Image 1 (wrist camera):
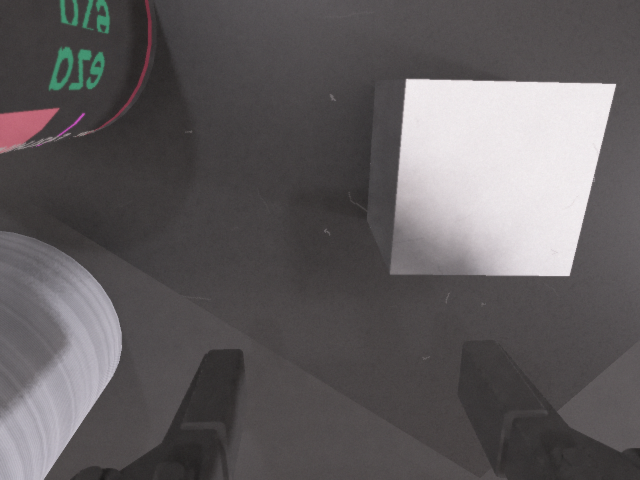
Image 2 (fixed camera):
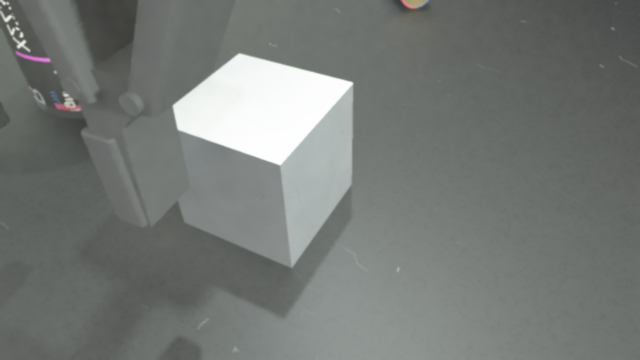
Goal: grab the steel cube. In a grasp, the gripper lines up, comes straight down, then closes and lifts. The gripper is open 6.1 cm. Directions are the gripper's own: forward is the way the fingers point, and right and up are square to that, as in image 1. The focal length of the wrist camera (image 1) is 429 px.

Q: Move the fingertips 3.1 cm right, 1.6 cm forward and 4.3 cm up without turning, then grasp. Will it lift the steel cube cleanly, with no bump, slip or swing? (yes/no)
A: yes

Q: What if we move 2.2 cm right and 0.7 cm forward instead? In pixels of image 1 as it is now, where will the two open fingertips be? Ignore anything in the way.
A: (321, 359) and (522, 352)

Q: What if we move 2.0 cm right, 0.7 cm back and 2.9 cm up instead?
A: (314, 295) and (560, 287)

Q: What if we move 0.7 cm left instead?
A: (220, 377) and (434, 370)
